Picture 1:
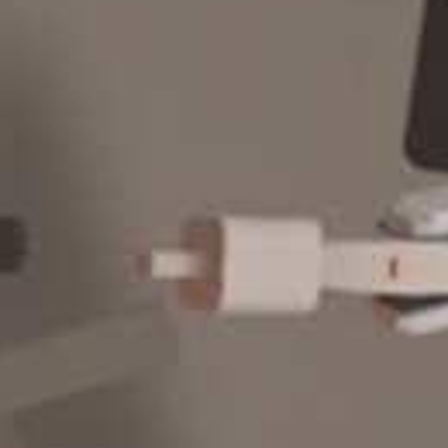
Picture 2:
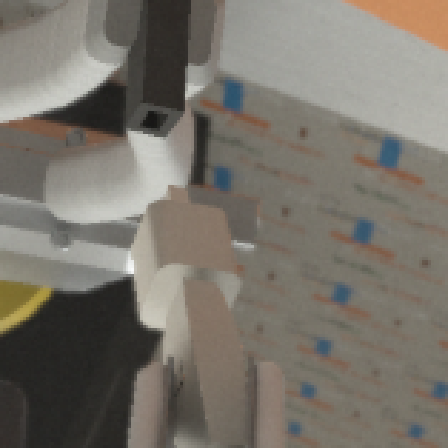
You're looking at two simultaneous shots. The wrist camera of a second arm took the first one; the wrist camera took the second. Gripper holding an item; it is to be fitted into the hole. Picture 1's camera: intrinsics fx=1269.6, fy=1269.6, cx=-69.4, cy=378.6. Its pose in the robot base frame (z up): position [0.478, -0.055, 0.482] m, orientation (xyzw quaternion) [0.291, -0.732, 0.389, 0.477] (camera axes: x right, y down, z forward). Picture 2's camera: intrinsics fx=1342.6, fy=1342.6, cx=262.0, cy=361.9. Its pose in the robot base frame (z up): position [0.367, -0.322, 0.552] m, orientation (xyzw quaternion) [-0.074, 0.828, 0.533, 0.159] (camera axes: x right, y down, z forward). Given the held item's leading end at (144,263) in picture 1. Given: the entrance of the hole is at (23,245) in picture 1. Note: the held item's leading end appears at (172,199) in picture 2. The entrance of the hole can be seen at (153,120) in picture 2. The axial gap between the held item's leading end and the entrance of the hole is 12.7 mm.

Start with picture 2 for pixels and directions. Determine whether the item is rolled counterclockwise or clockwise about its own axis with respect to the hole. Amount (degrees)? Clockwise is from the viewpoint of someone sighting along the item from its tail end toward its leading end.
Hard to tell from this view: probably between 15° clockwise and 23° counterclockwise. I'd look again from closer, or from another side.
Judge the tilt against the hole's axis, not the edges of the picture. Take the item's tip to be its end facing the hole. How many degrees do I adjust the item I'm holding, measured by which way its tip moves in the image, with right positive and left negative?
8°
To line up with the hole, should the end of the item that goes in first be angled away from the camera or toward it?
toward
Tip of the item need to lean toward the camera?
Yes
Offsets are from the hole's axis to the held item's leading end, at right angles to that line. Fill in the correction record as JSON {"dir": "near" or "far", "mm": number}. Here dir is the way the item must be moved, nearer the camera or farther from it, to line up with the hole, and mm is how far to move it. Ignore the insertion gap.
{"dir": "far", "mm": 3.4}
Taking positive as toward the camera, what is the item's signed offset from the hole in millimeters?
+3.4 mm
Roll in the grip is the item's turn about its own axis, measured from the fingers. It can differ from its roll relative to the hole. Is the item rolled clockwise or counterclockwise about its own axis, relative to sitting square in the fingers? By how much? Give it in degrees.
Unclear from this view: somewhere between 38° clockwise and 1° counterclockwise. I'd look again from closer, or from another side.
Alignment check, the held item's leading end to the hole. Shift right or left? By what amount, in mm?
left, 3.0 mm
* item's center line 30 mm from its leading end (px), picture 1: (382,265)
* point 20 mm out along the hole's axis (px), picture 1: (215,246)
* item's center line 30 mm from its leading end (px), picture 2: (202,373)
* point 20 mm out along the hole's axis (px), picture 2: (144,262)
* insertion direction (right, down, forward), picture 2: [0.03, -0.94, 0.33]
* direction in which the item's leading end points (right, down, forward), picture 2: [-0.16, -0.72, 0.68]
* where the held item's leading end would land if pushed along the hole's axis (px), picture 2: (177,109)
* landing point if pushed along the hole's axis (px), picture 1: (26,262)
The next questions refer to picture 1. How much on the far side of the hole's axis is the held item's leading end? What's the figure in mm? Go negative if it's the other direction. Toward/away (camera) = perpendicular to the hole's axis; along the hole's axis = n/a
4.1
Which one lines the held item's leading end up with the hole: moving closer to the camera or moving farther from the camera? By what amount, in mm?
closer, 4.1 mm
